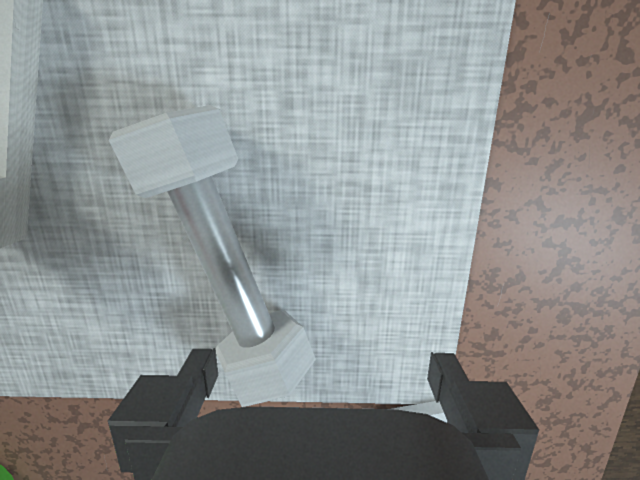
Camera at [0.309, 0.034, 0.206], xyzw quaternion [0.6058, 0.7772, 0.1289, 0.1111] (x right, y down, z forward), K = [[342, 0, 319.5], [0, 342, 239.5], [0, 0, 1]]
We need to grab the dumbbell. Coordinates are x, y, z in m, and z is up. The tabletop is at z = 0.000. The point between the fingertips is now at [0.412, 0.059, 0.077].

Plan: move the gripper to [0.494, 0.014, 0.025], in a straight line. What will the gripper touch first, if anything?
Nothing
